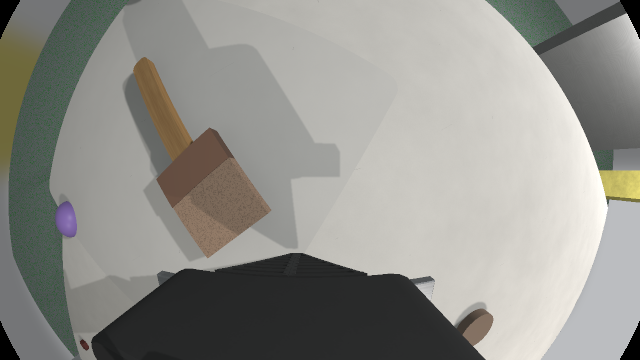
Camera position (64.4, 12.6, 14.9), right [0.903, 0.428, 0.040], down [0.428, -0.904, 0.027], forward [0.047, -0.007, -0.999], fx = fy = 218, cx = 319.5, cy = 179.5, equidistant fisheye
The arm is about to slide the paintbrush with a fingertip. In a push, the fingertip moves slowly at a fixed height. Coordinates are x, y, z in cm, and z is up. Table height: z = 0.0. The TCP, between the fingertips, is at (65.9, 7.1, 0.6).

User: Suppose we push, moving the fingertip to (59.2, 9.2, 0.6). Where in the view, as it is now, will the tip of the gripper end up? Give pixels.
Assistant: (223, 186)

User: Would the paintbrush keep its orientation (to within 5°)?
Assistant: Yes.
